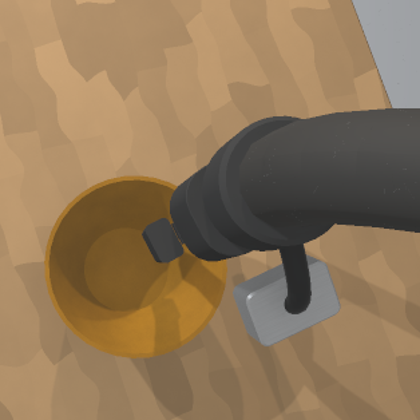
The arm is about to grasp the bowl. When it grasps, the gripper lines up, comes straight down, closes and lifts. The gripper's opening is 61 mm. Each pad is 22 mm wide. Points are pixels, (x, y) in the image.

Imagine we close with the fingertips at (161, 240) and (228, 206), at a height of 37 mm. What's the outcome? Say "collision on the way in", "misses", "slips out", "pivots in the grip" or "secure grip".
pivots in the grip
